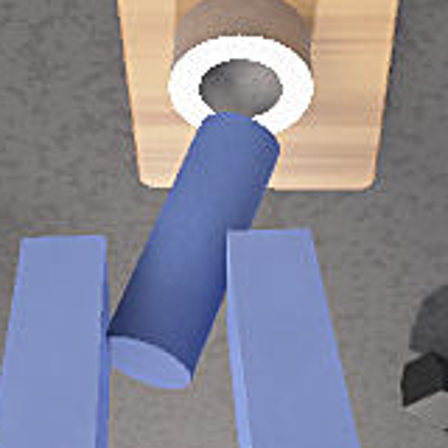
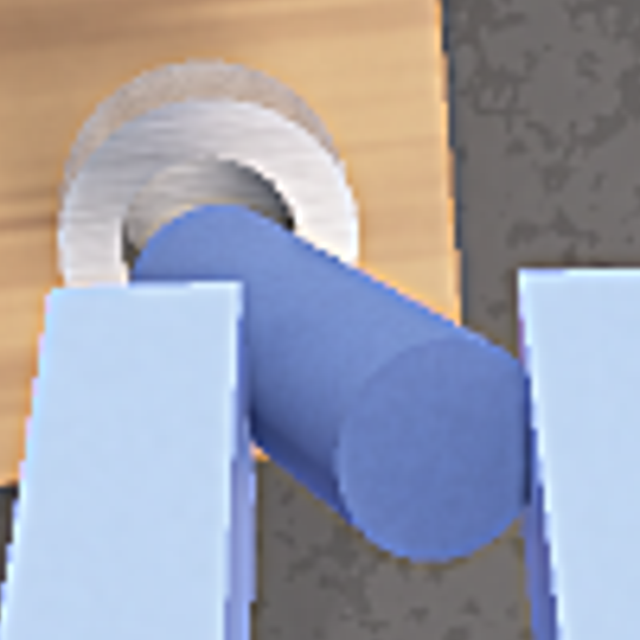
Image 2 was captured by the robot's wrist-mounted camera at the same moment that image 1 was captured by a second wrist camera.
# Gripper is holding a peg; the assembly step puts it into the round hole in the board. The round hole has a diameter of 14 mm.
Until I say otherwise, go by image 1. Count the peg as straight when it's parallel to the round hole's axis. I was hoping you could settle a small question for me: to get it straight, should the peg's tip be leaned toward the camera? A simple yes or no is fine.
No

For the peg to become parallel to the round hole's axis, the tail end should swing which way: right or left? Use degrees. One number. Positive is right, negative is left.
17

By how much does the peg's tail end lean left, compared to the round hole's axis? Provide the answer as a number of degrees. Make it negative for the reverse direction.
17
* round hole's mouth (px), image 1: (240, 89)
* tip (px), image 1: (239, 140)
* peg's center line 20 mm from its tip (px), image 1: (196, 241)
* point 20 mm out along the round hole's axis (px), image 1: (237, 180)
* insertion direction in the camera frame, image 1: [0.08, -0.76, 0.64]
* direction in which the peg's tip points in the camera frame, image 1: [0.37, -0.78, 0.51]
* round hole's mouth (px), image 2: (209, 242)
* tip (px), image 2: (215, 294)
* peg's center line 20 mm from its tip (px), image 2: (313, 360)
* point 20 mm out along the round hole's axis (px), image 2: (220, 336)
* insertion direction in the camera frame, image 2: [-0.08, -0.31, 0.95]
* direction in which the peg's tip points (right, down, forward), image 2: [-0.37, -0.18, 0.91]
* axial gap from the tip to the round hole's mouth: 12 mm
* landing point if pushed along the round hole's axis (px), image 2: (209, 242)
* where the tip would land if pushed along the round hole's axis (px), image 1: (240, 89)
